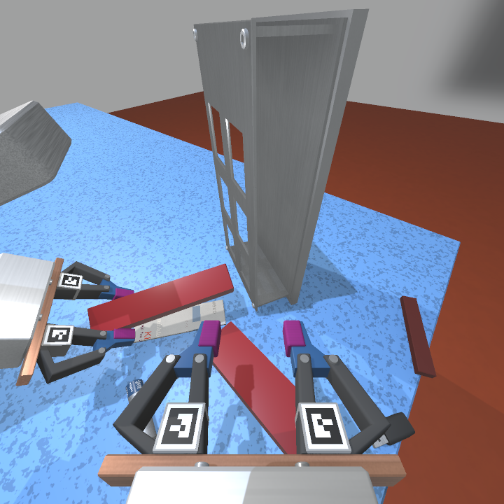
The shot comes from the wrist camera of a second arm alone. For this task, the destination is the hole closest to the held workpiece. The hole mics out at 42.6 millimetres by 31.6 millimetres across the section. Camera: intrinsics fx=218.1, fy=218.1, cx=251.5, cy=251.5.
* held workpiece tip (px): (230, 278)
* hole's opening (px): (244, 269)
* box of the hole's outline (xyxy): [238, 246, 249, 291]
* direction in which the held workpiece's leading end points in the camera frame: [0.94, -0.30, 0.17]
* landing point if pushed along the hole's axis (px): (245, 273)
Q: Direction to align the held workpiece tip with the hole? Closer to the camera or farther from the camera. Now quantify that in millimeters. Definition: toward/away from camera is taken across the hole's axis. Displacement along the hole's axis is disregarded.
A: Hard to tell from this view: somewhere between 21.0 mm closer and 3.0 mm farther. I'd look again from closer, or from another side.
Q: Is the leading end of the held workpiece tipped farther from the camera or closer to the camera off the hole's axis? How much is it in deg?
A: closer, 4°
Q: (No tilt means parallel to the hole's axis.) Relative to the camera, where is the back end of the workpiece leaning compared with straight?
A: Away from the camera
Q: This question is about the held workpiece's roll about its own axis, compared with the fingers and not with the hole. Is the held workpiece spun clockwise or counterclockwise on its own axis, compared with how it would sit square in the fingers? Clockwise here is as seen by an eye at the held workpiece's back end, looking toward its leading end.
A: clockwise
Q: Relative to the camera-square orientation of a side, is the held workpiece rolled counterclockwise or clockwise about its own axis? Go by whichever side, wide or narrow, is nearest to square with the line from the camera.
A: counterclockwise
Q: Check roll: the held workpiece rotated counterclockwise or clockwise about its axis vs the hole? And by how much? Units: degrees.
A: clockwise, 28°
